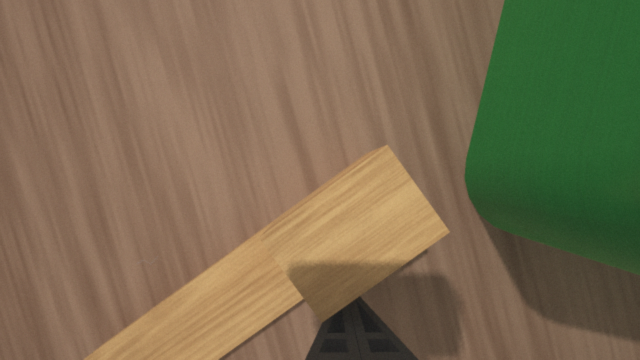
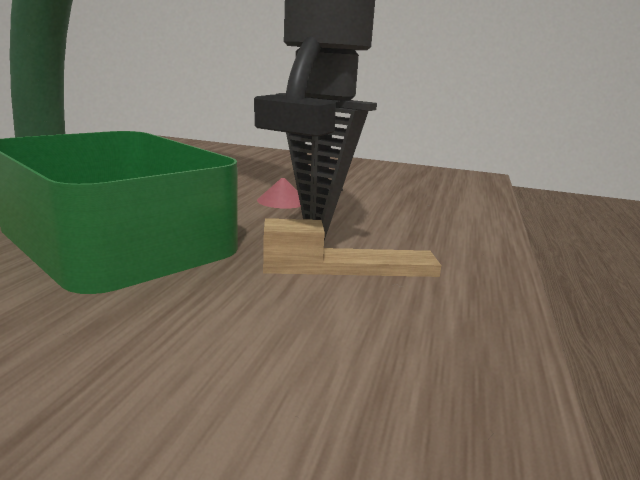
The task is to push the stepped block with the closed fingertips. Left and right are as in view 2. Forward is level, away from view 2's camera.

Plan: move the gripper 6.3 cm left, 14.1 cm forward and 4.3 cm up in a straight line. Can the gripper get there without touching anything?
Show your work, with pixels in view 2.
Path of the gripper's tip: [316, 241] to [265, 161]
Height above the table: 1.1 cm to 5.4 cm
Nothing is in the way.
Answer: Yes.
